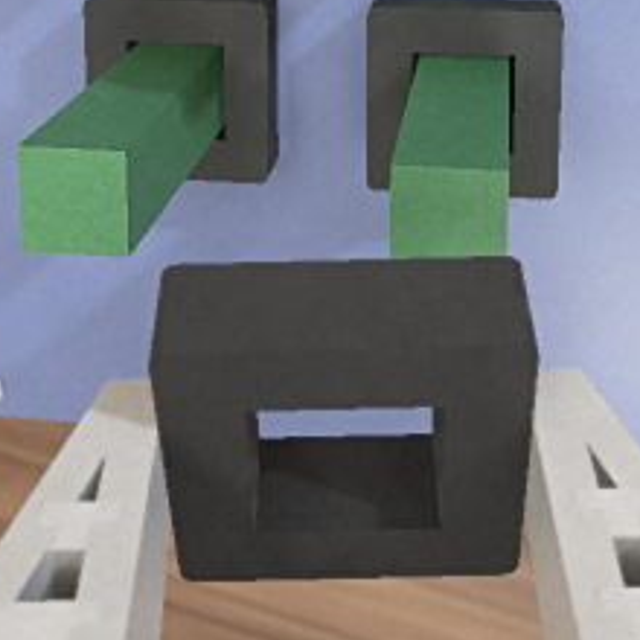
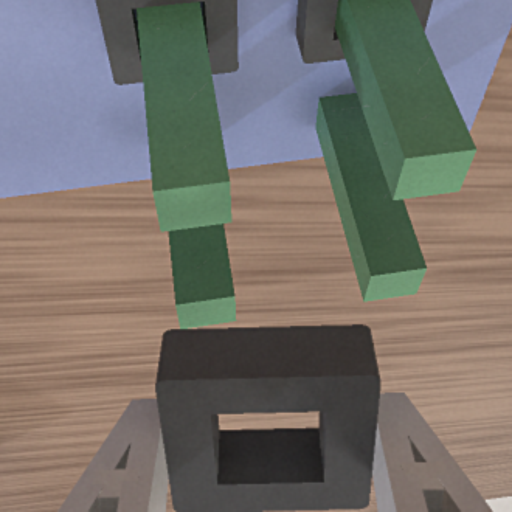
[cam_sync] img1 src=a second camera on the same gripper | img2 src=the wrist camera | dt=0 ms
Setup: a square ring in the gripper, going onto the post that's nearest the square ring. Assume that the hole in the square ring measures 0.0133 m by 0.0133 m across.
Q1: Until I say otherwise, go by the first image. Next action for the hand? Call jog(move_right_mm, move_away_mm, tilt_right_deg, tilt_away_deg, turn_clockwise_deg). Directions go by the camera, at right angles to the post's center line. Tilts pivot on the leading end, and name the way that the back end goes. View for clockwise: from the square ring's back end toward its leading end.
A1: jog(6.3, -1.0, -11, -20, 0)
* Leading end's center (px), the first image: (344, 378)
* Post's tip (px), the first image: (448, 223)
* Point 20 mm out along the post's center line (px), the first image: (437, 319)
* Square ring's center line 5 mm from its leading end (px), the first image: (345, 435)
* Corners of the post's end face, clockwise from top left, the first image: (390, 164), (509, 170), (506, 282), (389, 274)
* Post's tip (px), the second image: (194, 207)
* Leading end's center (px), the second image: (268, 395)
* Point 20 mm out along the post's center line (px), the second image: (209, 328)
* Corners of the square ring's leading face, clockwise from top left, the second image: (161, 327), (371, 322), (360, 454), (179, 458)
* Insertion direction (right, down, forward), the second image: [-0.16, -0.79, 0.60]
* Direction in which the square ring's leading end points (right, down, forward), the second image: [-0.01, -0.52, 0.85]
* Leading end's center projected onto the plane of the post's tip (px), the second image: (235, 202)
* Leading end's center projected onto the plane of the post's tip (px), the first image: (383, 219)
